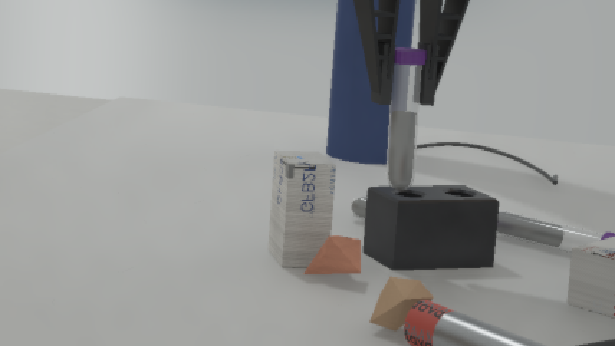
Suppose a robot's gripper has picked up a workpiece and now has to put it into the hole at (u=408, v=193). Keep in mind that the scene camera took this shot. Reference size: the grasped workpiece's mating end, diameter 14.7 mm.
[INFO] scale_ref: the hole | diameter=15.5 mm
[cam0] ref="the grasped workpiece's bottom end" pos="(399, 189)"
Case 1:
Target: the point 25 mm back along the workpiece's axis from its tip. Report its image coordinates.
(402, 143)

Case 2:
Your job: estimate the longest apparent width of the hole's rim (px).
29

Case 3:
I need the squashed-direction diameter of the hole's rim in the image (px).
6

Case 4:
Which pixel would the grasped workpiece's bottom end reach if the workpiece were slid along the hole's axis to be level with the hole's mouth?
(398, 196)

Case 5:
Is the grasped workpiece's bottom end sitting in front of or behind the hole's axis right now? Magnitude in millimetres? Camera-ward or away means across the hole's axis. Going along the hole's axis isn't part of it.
Hard to tell from this view: somewhere between 20.0 mm in front and 4.0 mm in front. A closer look or another angle would help.

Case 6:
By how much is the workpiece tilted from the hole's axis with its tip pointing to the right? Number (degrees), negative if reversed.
1

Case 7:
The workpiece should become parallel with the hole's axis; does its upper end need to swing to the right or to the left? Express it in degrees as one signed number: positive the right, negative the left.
1
